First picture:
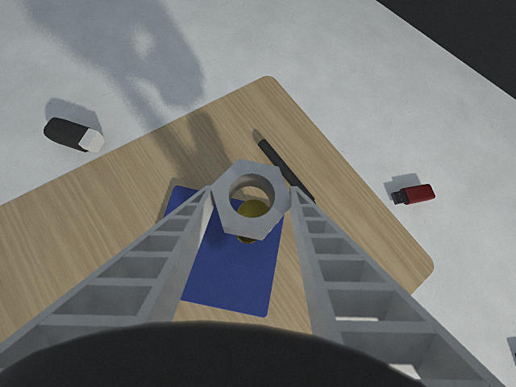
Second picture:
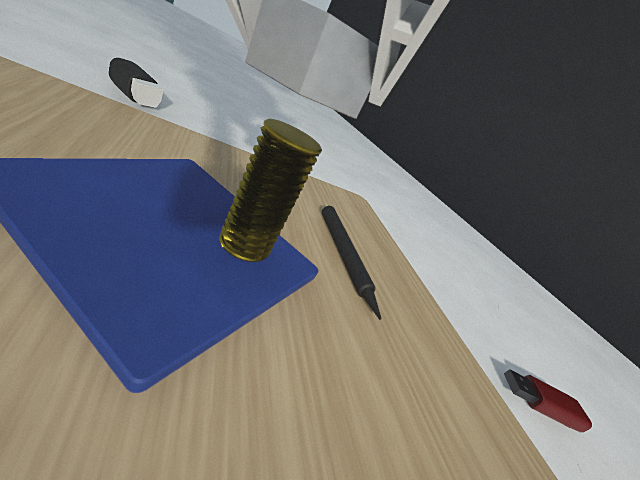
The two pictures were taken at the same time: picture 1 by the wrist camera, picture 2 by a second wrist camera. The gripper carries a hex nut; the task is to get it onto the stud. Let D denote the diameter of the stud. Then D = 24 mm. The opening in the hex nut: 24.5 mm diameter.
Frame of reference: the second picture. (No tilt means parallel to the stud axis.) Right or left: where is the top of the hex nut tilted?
left
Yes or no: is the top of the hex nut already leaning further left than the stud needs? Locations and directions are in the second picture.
yes
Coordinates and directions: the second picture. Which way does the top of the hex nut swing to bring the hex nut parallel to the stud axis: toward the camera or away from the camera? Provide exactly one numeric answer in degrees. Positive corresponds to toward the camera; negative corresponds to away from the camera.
0
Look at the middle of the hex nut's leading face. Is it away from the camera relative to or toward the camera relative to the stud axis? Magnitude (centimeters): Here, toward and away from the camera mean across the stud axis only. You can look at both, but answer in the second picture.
0.40 cm away
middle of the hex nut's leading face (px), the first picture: [250, 205]
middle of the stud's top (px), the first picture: [254, 215]
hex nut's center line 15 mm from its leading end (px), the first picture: [251, 198]
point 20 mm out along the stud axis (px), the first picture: [257, 207]
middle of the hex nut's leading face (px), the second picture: [305, 89]
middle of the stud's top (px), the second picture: [294, 134]
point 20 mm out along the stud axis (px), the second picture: [319, 78]
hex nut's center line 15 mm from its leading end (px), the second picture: [323, 42]
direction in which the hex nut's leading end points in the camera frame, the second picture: [-0.42, 0.78, 0.47]
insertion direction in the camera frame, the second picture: [-0.45, 0.76, 0.47]
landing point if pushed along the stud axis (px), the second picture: [288, 128]
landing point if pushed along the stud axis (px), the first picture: [248, 211]
